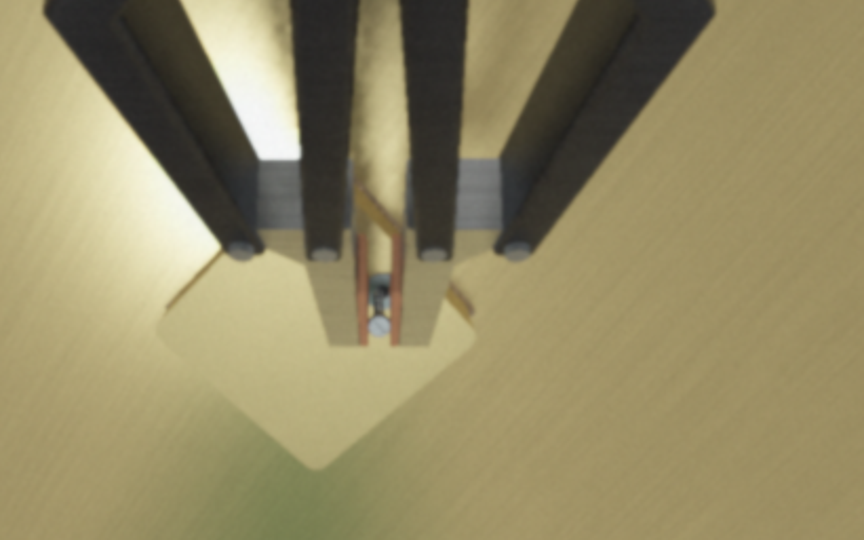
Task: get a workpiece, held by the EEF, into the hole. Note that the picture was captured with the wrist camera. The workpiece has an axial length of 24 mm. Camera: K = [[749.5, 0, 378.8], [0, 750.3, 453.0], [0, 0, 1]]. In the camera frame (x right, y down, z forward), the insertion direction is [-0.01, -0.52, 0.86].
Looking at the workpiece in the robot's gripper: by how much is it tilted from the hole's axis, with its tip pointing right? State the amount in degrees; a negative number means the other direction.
-0.8

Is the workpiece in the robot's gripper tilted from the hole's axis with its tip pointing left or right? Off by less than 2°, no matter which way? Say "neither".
neither
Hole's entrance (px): [382, 292]
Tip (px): [377, 294]
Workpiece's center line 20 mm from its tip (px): [379, 320]
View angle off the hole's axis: 19.0°
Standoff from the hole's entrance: 1.9 mm
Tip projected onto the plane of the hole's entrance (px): [377, 292]
